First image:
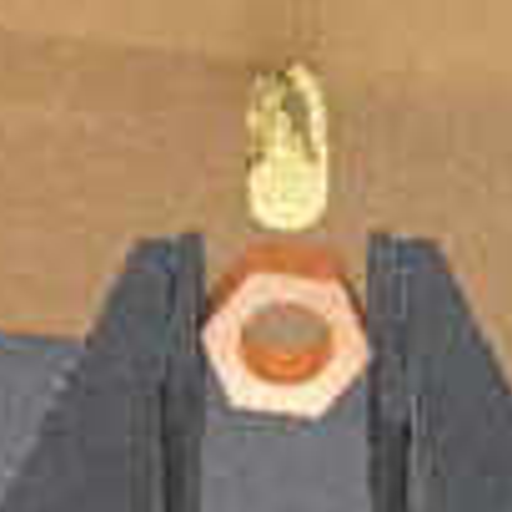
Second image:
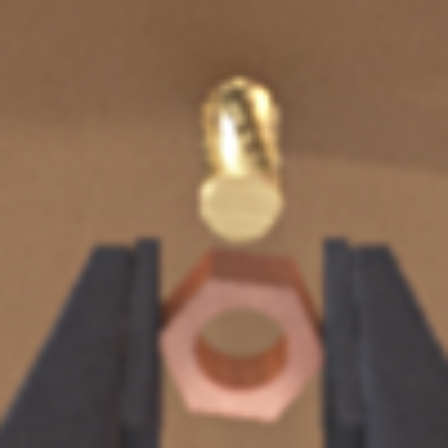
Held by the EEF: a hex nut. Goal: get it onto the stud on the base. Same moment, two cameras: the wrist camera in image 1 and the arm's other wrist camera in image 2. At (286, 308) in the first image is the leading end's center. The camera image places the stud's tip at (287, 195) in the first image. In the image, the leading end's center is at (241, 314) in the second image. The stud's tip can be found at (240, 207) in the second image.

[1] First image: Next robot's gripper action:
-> It's lined up and straight, so slide it straight on.
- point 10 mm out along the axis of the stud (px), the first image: (287, 256)
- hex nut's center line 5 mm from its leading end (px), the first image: (286, 344)
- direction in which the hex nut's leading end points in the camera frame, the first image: [0.00, -0.47, 0.88]
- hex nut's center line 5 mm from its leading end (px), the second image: (241, 349)
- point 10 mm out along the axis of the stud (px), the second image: (240, 266)
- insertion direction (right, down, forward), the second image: [0.00, -0.47, 0.88]
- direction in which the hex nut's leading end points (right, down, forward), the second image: [0.00, -0.47, 0.88]
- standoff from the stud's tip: 17.6 mm
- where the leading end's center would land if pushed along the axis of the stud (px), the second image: (241, 205)
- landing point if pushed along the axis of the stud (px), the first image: (286, 196)

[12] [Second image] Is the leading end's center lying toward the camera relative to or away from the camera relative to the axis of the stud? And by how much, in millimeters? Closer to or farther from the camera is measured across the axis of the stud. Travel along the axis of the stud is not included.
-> toward, 0.1 mm
